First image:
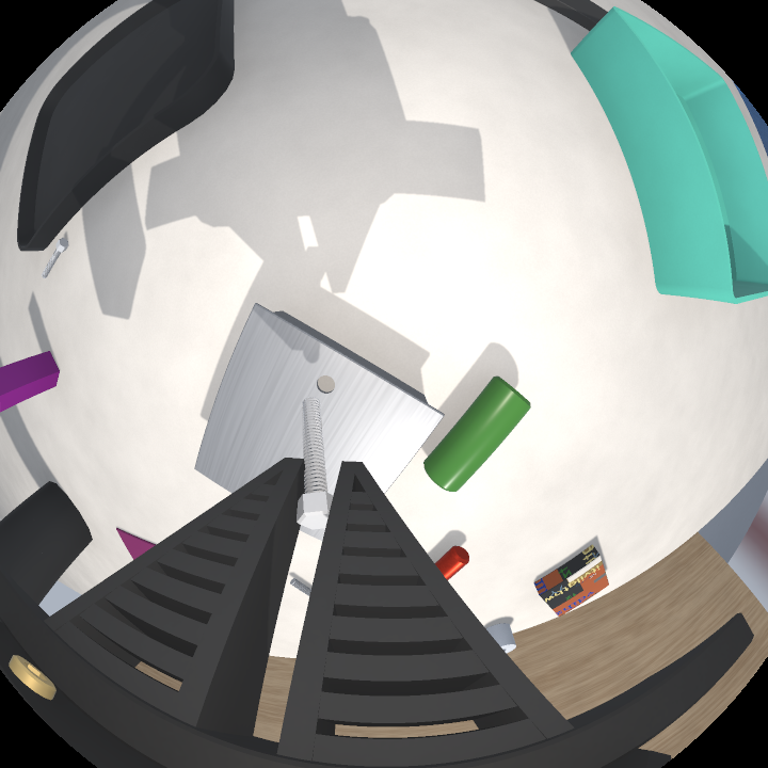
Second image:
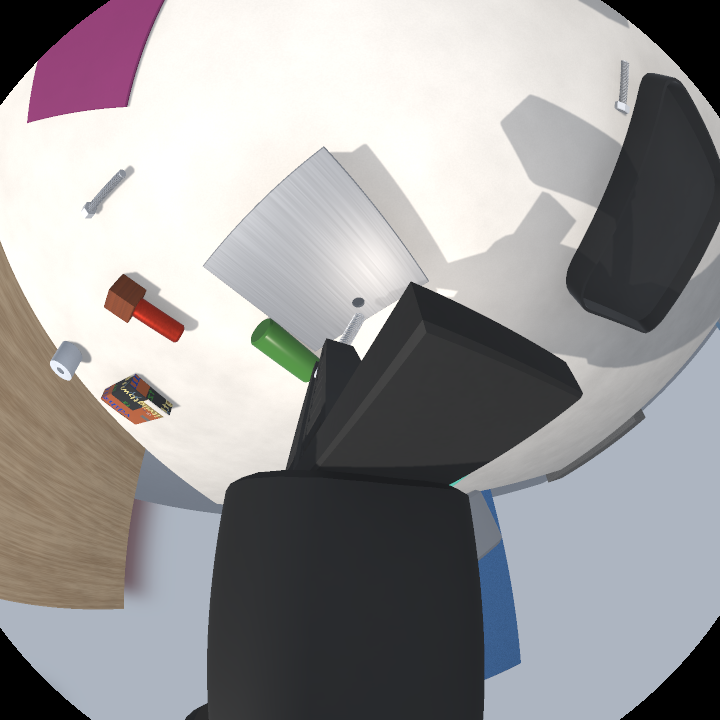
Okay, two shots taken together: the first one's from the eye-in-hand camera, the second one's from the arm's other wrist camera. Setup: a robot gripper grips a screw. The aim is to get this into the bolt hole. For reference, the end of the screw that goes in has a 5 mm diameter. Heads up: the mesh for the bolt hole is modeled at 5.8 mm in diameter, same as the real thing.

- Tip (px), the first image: [311, 402]
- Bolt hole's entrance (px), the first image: [325, 384]
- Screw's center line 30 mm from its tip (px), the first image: [317, 503]
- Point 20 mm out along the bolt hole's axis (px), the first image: [310, 407]
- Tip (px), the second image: [359, 317]
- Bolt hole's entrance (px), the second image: [358, 302]
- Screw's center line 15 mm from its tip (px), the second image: [345, 341]
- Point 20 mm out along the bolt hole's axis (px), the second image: [362, 331]
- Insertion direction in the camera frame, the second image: [-0.08, -0.76, 0.65]
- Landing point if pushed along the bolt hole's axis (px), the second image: [357, 299]
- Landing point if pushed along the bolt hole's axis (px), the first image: [321, 388]
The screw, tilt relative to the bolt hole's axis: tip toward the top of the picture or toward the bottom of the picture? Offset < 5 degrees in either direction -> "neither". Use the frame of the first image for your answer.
Up
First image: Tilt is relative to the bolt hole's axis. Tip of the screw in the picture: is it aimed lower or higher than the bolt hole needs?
higher
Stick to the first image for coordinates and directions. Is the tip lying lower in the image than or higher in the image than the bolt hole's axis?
Lower
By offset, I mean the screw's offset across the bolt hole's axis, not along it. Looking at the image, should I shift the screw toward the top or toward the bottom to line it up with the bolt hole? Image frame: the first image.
Shift it toward the top of the image.
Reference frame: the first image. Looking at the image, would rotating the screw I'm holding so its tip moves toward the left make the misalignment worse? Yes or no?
Yes
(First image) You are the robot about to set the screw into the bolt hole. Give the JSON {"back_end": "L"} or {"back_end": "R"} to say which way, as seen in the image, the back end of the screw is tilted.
{"back_end": "R"}
